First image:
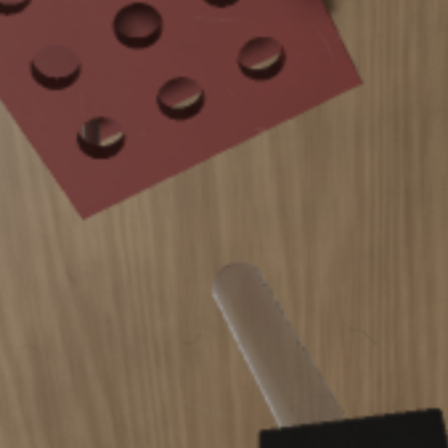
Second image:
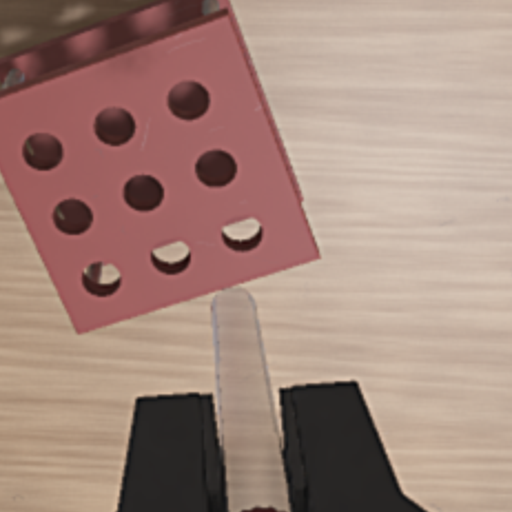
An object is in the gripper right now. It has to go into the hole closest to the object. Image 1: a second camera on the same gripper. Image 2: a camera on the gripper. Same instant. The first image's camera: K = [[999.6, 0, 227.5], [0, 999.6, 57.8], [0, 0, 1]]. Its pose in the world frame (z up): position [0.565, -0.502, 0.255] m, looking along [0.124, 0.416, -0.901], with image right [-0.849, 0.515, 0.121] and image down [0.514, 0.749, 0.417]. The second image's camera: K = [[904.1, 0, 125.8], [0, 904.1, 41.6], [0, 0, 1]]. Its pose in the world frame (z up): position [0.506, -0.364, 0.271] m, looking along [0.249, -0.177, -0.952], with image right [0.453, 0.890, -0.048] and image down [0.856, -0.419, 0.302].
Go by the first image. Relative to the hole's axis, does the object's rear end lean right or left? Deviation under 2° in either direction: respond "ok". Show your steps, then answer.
Leading end at (235, 281)
30 mm back along its center line: (298, 396)
If it were straight, that would be at (261, 407)
The difference has a component of 38.3 px right
At about 6.75 px/mm, that's 38.3 / 6.75 = 5.7 mm
Its rear end leans asin(5.7 / 30) = 11° that way, so its leading end points left
Answer: Right
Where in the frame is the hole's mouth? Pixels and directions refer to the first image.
(181, 99)
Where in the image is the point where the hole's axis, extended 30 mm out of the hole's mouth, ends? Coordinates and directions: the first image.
(192, 163)
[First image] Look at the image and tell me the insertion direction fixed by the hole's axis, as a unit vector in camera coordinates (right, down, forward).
[-0.12, -0.42, 0.90]
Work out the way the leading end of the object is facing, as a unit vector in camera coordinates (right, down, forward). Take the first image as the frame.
[-0.30, -0.37, 0.88]
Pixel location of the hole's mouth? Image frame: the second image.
(216, 168)
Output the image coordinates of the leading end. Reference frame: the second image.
(233, 306)
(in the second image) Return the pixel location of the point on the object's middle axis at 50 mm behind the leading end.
(251, 446)
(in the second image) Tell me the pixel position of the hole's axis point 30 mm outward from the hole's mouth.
(221, 222)
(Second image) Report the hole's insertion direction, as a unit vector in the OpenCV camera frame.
[0.05, -0.30, 0.95]
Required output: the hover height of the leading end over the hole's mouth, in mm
71.5 mm
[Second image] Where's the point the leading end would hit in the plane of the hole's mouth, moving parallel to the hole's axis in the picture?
(216, 155)
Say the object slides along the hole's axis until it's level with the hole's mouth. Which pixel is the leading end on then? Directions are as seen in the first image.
(197, 97)
